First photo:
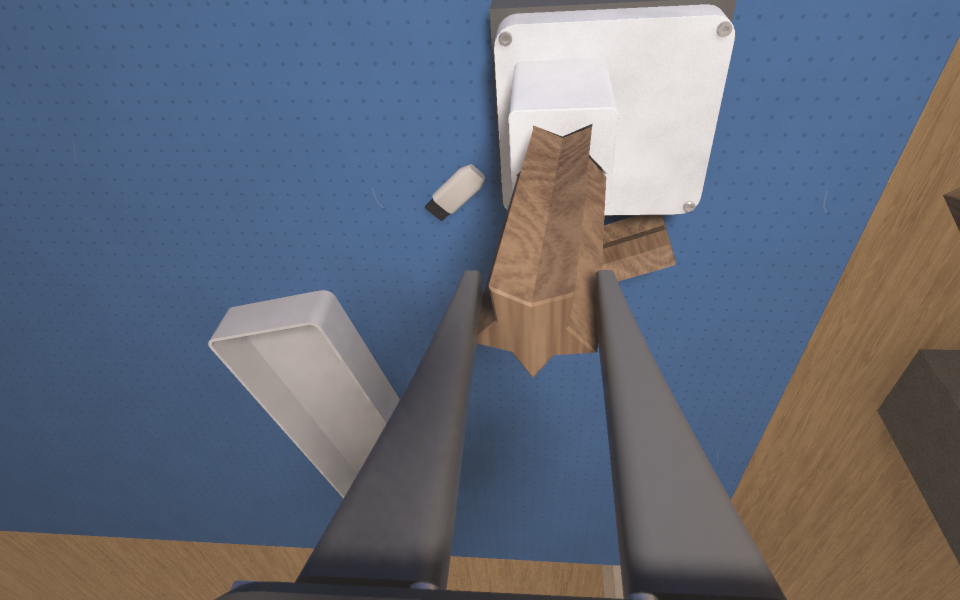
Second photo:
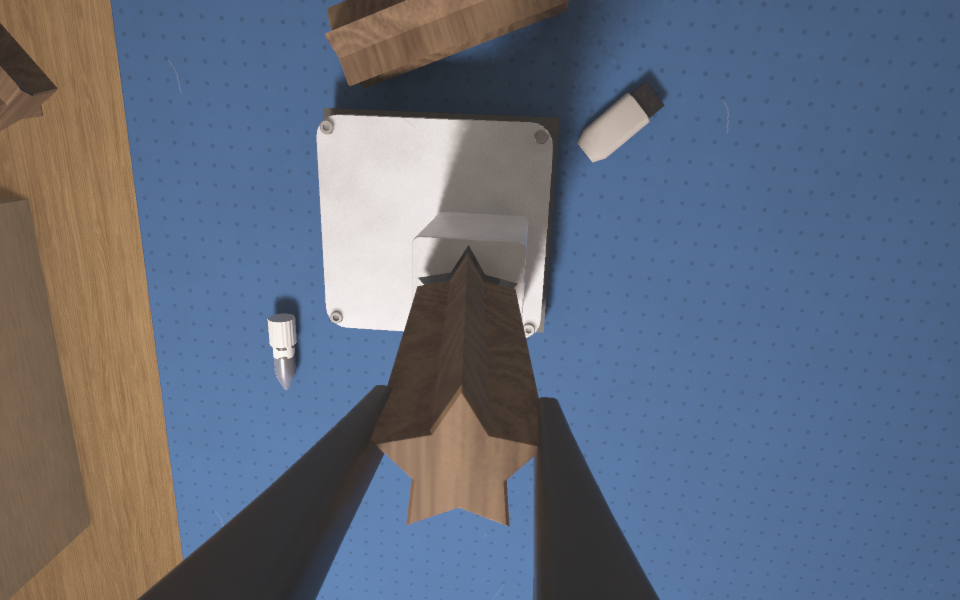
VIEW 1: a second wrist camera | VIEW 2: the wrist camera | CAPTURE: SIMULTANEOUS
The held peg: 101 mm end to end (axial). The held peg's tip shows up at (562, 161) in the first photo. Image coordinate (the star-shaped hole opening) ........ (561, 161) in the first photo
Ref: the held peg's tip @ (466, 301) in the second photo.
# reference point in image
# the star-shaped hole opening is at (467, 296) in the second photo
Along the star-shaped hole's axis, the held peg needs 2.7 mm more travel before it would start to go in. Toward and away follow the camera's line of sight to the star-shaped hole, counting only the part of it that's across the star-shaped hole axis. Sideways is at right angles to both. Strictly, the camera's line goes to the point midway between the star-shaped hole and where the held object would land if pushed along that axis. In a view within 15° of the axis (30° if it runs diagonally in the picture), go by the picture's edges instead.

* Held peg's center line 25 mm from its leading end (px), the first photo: (556, 192)
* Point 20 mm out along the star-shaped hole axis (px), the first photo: (562, 186)
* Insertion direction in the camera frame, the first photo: [0.07, -0.67, 0.74]
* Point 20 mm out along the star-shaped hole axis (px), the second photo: (460, 314)
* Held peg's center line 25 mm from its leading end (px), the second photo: (465, 327)
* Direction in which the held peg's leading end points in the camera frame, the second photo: [-0.03, -0.34, 0.94]
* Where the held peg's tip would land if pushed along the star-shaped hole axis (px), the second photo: (467, 299)
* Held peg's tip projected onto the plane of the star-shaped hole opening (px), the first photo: (561, 158)

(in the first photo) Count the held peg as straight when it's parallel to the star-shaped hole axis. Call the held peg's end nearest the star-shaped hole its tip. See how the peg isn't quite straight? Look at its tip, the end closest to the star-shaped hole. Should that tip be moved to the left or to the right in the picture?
Left

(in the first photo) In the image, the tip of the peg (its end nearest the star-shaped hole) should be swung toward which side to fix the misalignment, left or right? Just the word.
left

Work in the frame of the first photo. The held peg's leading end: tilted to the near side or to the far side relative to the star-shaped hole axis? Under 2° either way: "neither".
neither

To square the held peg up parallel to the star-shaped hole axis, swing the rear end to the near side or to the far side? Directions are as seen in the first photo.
Far side

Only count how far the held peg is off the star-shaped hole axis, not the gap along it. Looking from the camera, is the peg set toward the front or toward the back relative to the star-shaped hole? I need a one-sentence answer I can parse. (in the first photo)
It is set toward the front.

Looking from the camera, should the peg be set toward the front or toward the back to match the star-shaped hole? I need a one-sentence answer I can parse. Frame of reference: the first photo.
It should be set toward the back.

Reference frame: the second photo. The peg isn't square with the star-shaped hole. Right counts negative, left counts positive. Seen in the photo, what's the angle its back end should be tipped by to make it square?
6°

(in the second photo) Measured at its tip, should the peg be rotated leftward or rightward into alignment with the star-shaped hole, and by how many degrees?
Rightward, 6°
